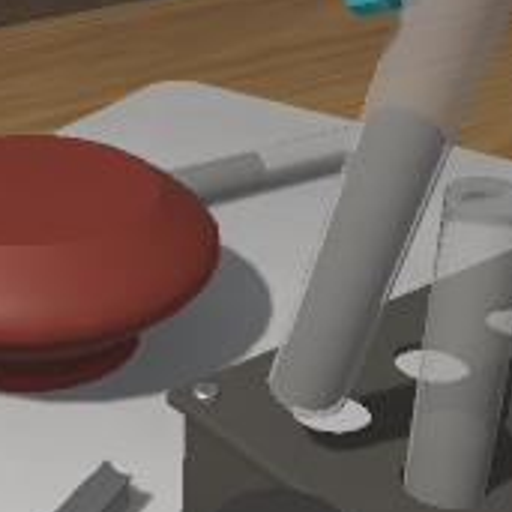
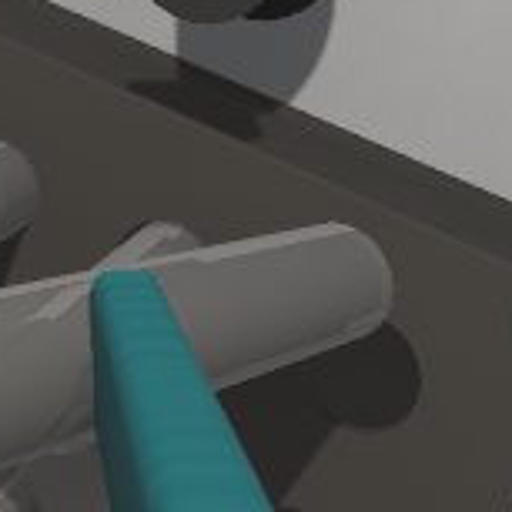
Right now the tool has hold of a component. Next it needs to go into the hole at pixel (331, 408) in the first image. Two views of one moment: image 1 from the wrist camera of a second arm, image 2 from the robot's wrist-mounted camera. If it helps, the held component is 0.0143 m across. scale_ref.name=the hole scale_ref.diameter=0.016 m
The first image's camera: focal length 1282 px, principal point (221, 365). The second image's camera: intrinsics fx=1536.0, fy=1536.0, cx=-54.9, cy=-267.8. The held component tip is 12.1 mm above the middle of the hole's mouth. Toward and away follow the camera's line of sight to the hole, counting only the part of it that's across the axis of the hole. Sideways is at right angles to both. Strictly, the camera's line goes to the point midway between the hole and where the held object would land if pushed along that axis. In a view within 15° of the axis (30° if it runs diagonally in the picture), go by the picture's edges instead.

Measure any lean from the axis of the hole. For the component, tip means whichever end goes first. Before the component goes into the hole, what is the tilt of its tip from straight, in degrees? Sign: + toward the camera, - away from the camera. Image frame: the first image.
-10°

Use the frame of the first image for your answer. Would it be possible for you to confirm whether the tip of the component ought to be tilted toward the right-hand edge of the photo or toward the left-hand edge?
It ought to be tilted toward the right-hand edge.

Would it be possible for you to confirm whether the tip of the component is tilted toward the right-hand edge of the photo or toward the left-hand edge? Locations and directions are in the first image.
It is tilted toward the left-hand edge.

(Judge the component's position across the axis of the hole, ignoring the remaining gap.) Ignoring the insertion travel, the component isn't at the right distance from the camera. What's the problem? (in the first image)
It's too close to the camera.

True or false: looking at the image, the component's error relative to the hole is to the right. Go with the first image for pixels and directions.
False

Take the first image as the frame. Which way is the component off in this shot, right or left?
It's off to the left.
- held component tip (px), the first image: (306, 391)
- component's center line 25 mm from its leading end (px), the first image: (346, 285)
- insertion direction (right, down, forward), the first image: [-0.04, 0.85, 0.53]
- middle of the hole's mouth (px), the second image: (359, 372)
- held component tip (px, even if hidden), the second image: (341, 279)
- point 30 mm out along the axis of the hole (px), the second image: (332, 442)
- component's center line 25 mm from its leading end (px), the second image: (261, 302)
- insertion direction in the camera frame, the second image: [0.36, 0.11, 0.93]
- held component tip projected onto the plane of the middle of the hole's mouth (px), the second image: (352, 260)
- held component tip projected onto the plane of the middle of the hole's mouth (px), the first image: (301, 447)
